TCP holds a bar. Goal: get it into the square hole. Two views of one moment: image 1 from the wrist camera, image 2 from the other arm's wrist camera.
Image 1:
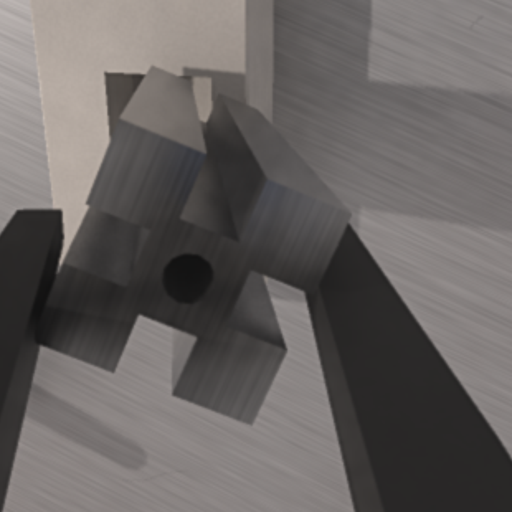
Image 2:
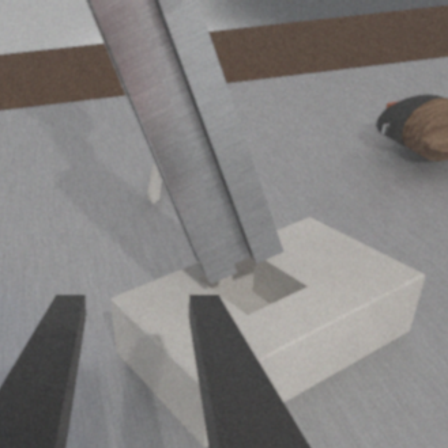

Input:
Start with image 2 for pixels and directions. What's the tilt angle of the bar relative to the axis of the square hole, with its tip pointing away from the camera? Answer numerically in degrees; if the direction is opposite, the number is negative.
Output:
-6
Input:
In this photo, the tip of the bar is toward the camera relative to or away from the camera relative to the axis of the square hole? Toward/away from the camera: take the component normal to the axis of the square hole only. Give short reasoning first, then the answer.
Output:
Image 2: tip at (236, 255), square hole at (251, 282)
Image 1: tip at (183, 140), square hole at (159, 128)
Let g be the gap along the axis, d the offset away from image 2's camera, and s the offset to the right in image 2
s ≈ -6.5 mm
In image 2 it looks 10.4 mm out along the axis: 0.83 g + 0.57 d + 0.01 s = 10.4
In image 1 it looks 6.5 mm across the axis (down is positive): 1.0 d + 0.07 s = 6.5
Solving: g = 7.8 mm, d = 7.0 mm
Final answer: away
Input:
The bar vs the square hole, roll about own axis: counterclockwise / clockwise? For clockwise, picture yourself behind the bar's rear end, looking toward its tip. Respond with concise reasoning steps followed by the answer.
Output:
Across its tip, its midline runs from (202, 270) to (271, 239)
Matched to the square hole, that would run from (207, 274) to (264, 236)
So it's rolled about 23° clockwise
Final answer: clockwise
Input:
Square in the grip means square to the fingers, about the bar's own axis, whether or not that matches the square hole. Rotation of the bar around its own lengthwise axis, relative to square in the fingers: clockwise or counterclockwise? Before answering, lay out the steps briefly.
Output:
Across its tip, its midline runs from (202, 270) to (271, 239)
Square in the fingers, that would run from (207, 274) to (264, 236)
So it's rolled about 22° clockwise
Final answer: clockwise
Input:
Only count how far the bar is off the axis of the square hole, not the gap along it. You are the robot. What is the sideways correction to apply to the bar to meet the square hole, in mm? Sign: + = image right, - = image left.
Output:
+6.5 mm
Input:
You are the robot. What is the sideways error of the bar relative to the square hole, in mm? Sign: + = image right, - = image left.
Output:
-6.5 mm
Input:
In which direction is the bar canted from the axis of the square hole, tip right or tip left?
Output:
right
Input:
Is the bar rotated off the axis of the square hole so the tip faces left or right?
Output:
right
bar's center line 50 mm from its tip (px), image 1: (184, 173)
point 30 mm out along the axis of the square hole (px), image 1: (118, 168)
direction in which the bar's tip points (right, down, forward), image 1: [0.00, -0.23, 0.97]
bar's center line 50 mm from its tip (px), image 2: (191, 138)
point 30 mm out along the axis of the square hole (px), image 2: (256, 214)
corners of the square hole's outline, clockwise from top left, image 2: (197, 278), (255, 253), (308, 286), (247, 315)
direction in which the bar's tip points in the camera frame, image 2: [0.40, 0.82, 0.40]
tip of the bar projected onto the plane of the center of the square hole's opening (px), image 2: (235, 272)
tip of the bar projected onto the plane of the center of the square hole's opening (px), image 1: (192, 130)
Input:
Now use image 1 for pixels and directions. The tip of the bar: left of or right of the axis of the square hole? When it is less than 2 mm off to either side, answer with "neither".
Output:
right
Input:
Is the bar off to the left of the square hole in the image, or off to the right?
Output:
It's off to the right.
